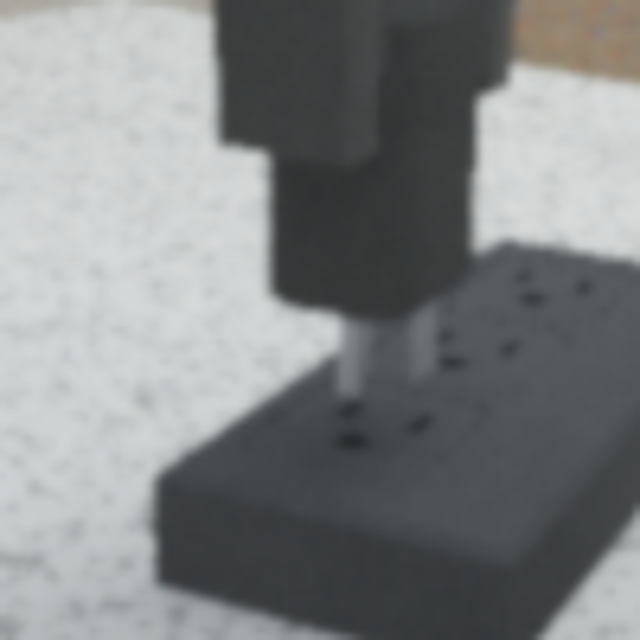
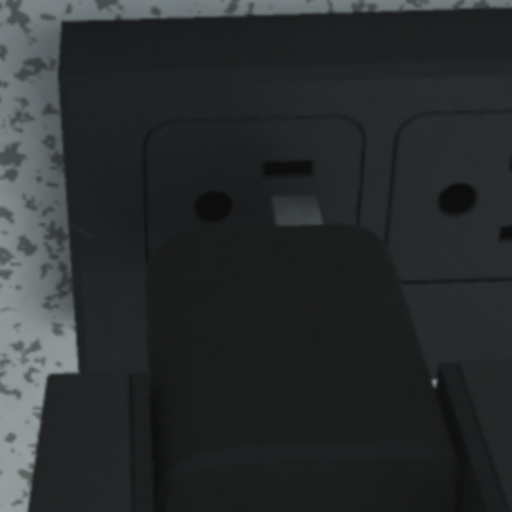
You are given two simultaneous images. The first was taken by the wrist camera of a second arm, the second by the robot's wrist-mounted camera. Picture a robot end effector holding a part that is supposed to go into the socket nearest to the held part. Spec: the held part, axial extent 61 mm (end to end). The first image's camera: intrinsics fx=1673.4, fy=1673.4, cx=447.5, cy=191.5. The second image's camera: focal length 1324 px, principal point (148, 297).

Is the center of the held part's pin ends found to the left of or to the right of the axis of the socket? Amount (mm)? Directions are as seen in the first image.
0.1 mm right

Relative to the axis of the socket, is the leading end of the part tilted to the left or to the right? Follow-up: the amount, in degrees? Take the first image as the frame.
0 degrees

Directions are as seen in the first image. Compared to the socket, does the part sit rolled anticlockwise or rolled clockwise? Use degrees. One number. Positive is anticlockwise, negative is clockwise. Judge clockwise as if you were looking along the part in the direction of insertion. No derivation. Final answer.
0
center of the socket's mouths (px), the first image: (370, 426)
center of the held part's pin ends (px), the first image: (371, 379)
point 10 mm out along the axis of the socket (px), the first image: (371, 368)
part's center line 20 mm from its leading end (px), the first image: (373, 258)
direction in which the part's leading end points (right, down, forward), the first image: [-0.03, 0.96, 0.28]
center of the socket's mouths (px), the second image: (252, 207)
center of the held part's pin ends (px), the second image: (256, 237)
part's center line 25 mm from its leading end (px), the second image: (274, 340)
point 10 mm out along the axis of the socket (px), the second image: (258, 243)
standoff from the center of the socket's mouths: 8.2 mm
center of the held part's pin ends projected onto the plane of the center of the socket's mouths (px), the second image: (251, 208)
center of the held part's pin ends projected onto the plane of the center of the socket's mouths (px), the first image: (370, 427)

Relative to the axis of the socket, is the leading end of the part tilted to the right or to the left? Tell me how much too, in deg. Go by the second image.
0 degrees

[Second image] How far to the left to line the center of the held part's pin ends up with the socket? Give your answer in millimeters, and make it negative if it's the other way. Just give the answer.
-0.2
